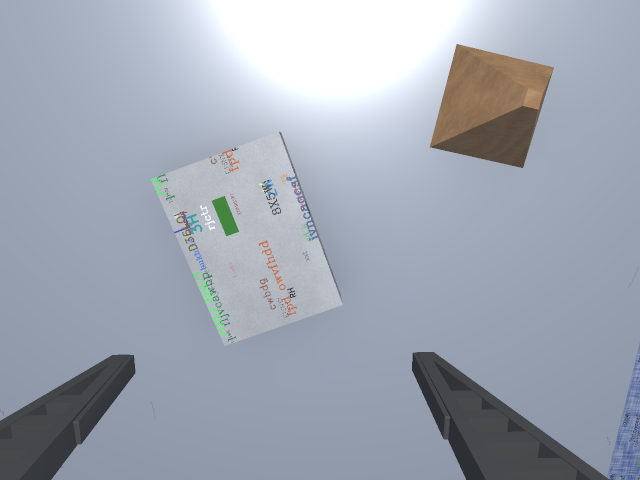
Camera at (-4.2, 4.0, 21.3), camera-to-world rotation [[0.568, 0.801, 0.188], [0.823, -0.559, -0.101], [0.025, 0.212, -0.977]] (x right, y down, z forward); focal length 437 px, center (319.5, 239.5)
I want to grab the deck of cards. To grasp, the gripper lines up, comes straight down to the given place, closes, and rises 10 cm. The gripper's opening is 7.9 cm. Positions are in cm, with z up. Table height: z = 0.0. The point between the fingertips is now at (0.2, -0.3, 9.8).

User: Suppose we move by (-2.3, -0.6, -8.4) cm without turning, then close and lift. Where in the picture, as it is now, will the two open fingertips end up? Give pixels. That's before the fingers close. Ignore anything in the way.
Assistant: (163, 244) and (333, 243)

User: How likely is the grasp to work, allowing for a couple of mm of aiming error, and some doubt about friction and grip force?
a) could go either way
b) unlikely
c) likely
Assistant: c
